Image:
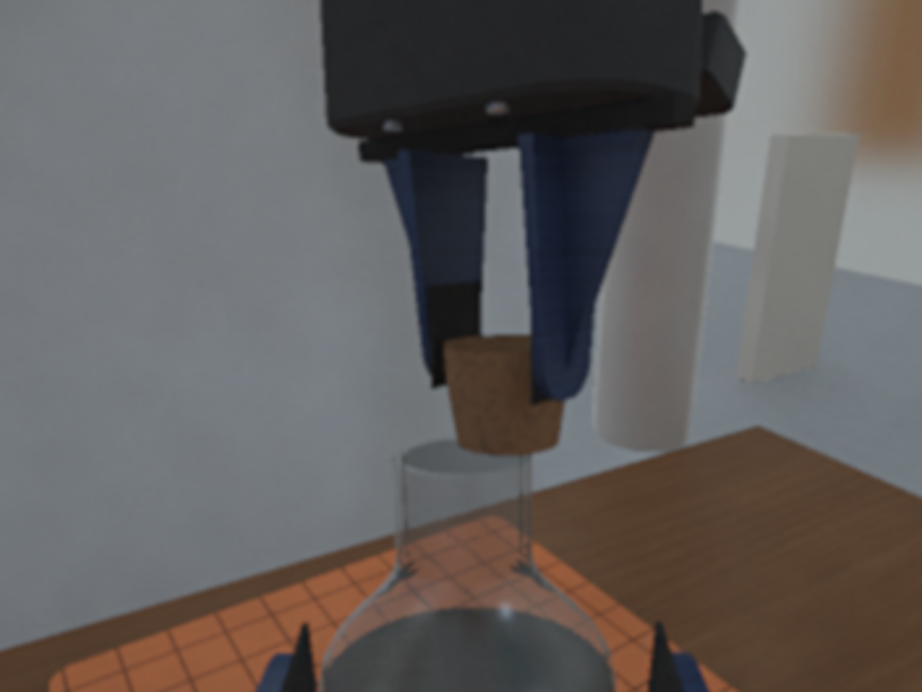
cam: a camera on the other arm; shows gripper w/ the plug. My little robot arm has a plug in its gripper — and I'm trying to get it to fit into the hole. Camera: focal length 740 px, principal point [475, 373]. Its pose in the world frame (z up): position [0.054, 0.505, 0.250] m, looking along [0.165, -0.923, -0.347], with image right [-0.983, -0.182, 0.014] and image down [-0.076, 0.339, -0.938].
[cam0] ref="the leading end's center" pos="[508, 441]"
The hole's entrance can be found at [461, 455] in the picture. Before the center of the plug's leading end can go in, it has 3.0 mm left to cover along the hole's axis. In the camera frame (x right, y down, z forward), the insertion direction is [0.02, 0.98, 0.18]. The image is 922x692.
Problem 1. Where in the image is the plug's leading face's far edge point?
[506, 428]
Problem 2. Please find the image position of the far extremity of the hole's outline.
[463, 439]
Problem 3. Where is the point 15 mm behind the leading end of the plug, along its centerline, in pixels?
[507, 388]
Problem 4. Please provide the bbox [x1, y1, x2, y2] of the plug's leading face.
[457, 428, 558, 455]
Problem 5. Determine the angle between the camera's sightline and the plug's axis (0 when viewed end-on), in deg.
74
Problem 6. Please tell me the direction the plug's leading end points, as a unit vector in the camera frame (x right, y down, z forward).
[0.02, 0.98, 0.18]
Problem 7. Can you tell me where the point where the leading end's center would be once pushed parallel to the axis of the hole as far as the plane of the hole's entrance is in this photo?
[508, 451]
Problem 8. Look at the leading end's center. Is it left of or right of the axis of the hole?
Right
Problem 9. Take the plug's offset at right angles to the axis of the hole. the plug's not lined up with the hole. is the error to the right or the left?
to the right
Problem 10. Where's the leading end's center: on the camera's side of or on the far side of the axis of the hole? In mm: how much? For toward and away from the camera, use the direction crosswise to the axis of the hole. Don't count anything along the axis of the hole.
Hard to tell from this view: somewhere between 6.0 mm to the camera's side and 5.0 mm to the far side. A closer look or another angle would help.
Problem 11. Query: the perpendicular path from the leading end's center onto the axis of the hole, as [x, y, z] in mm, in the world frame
[12.3, 4.9, 0.0]
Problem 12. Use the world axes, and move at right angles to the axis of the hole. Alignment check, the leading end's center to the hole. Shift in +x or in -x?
+x
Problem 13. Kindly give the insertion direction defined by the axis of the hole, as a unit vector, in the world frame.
[-0.07, 0.16, -0.98]
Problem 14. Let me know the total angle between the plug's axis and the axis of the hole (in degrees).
0
